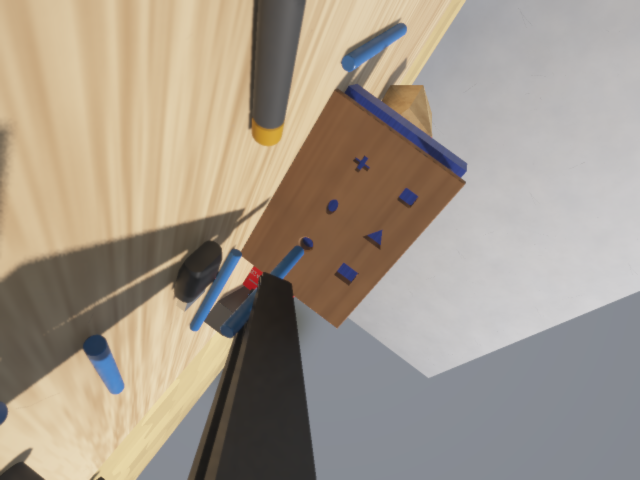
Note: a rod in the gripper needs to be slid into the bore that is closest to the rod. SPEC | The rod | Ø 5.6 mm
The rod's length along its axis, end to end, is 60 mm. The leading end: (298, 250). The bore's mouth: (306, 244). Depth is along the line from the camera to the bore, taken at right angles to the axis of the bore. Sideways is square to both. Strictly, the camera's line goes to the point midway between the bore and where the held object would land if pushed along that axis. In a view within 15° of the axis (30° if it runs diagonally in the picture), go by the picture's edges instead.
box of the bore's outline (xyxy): [299, 237, 312, 250]
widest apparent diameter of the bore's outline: 14 px
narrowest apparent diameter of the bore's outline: 12 px
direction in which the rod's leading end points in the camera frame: [0.37, -0.44, 0.82]
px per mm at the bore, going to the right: 2.1
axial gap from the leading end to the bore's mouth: 9 mm
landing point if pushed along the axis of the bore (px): (305, 243)
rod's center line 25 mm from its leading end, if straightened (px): (275, 275)
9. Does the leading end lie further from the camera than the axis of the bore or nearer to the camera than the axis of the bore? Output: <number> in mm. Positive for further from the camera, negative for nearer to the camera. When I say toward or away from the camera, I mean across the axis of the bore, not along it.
0
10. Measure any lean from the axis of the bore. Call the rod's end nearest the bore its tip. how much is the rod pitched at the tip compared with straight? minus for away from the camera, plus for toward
+4°
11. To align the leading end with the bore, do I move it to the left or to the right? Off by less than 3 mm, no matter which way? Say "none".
none
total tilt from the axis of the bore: 4°
